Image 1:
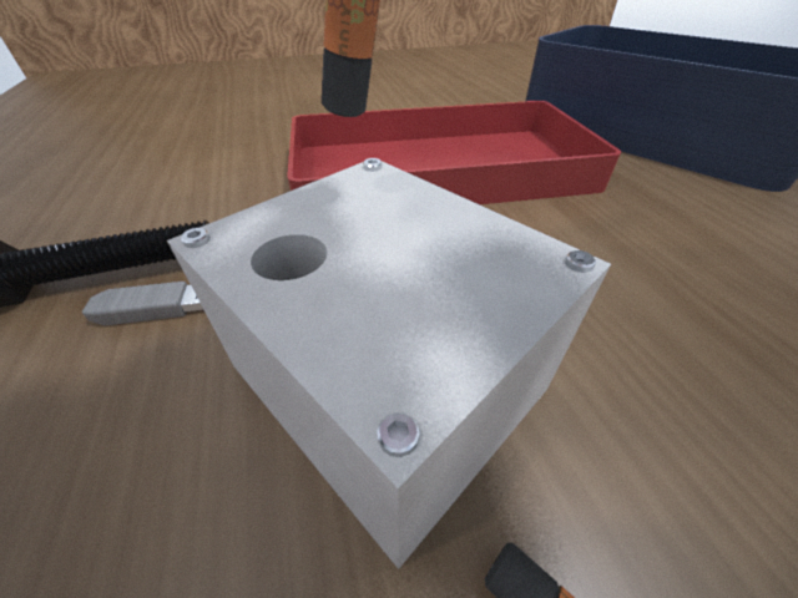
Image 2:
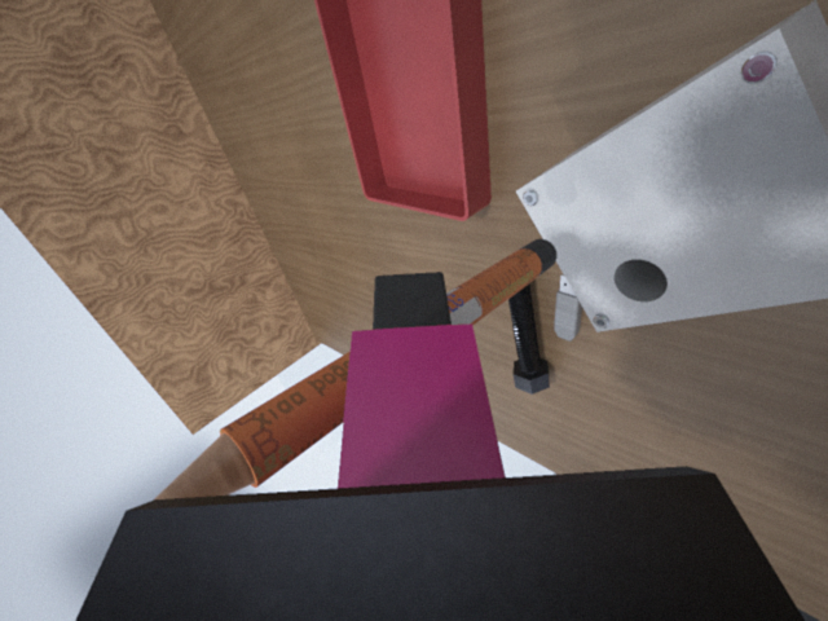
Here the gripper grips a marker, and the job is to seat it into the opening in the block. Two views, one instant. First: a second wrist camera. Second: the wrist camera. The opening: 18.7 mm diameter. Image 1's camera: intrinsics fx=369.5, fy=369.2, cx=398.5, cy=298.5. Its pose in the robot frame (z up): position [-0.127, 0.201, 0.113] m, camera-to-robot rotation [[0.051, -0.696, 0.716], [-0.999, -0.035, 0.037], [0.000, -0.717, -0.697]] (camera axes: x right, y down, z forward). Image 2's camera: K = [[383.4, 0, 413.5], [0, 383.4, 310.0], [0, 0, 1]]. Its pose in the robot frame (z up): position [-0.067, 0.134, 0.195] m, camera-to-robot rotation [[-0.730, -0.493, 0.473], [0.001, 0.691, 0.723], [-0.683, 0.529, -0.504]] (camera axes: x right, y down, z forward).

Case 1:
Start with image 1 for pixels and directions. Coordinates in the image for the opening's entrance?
(289, 255)
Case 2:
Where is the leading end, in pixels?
(343, 109)
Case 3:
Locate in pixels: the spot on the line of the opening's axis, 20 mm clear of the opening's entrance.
(270, 180)
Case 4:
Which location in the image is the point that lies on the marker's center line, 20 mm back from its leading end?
(351, 15)
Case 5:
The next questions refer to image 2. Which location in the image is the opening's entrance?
(639, 281)
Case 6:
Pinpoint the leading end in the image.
(542, 253)
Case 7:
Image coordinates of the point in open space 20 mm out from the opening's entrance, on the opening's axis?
(617, 308)
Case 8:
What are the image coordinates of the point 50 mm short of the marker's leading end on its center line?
(465, 305)
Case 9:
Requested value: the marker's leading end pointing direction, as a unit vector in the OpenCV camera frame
[0.65, -0.39, 0.65]
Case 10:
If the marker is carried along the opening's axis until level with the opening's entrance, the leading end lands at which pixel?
(574, 225)
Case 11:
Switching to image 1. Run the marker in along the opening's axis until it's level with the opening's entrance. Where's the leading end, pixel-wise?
(351, 196)
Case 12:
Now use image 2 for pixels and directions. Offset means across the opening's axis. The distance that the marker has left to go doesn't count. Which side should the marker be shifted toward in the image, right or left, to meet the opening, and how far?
Right, 32.3 mm
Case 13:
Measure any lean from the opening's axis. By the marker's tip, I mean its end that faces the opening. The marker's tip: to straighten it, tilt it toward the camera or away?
Toward, by 11°.
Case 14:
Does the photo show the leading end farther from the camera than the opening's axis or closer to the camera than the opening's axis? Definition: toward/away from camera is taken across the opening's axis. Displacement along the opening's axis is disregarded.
closer
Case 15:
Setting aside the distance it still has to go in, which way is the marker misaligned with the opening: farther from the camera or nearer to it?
Nearer
